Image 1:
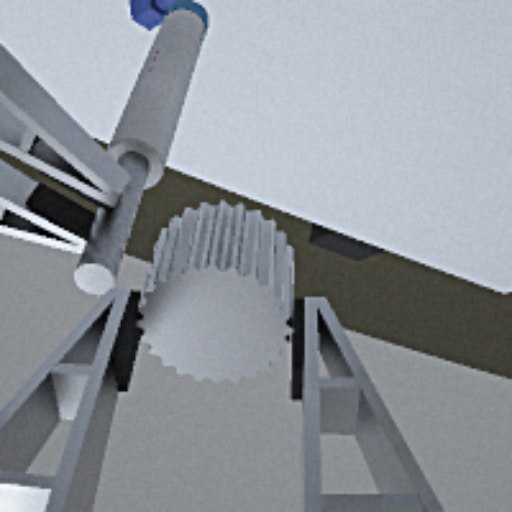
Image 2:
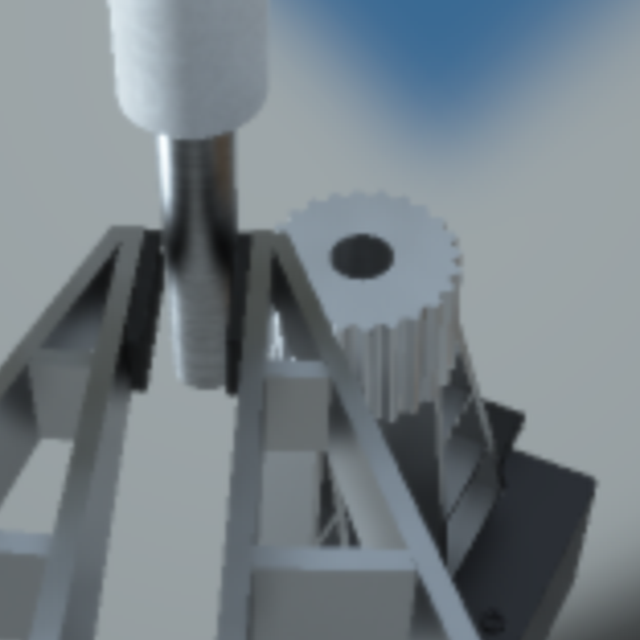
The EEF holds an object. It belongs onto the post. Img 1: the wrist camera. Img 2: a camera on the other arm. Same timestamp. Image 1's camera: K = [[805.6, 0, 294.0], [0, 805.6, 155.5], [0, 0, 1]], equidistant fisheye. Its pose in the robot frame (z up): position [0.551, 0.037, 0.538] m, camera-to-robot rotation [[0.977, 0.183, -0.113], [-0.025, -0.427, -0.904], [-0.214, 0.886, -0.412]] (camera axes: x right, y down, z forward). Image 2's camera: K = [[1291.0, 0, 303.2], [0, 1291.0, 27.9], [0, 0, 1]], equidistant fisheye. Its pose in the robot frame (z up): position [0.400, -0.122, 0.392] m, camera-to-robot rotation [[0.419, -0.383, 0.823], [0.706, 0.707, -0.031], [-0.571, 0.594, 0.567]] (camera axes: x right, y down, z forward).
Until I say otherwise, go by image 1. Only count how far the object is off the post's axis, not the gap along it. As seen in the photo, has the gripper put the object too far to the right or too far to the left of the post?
It has put it too far to the right.
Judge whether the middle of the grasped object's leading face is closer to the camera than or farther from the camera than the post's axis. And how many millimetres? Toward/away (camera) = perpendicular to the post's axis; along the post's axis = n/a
Closer, 13 mm
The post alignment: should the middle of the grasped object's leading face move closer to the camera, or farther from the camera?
Farther
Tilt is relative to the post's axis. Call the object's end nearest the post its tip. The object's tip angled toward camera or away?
away
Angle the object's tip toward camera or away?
toward
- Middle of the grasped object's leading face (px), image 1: (223, 260)
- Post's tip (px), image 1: (94, 279)
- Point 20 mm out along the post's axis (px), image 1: (69, 353)
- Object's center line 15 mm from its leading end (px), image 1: (216, 313)
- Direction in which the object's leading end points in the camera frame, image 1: [0.01, -0.48, 0.88]
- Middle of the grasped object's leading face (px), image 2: (362, 256)
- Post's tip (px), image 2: (207, 363)
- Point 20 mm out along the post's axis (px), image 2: (213, 460)
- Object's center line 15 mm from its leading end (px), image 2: (363, 334)
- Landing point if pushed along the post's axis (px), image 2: (362, 251)
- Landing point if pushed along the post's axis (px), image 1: (224, 257)
